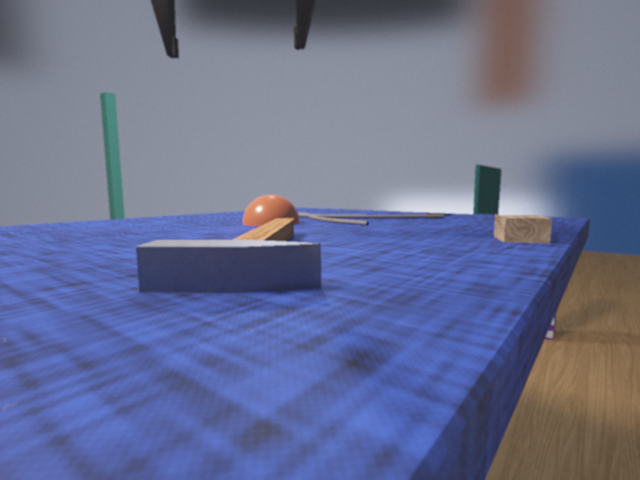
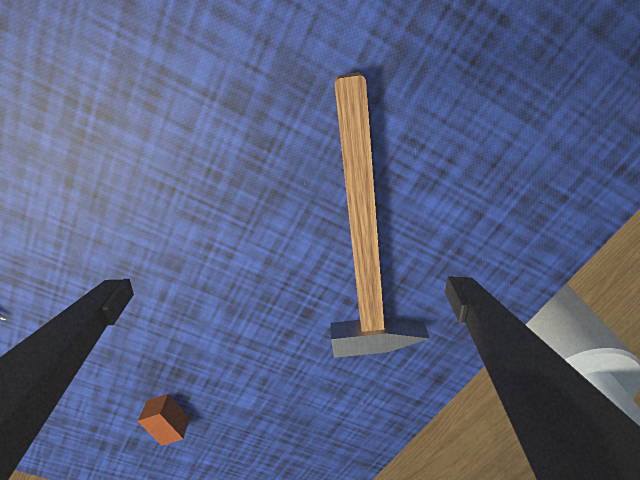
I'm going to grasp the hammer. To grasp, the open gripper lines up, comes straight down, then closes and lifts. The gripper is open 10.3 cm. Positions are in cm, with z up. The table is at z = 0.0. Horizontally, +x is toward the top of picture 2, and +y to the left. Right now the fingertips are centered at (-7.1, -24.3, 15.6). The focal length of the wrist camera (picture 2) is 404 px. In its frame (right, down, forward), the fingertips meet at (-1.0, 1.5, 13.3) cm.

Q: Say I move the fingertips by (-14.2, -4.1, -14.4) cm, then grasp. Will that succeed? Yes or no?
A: Yes

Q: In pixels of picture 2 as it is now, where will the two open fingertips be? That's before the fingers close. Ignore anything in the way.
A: (293, 327) and (420, 326)

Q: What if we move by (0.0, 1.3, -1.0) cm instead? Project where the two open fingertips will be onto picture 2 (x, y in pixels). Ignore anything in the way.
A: (108, 269) and (402, 267)

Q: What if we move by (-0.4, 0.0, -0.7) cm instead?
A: (143, 283) and (438, 281)

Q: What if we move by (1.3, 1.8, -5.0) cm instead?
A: (131, 191) and (375, 189)

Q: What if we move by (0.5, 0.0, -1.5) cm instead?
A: (145, 249) and (436, 247)
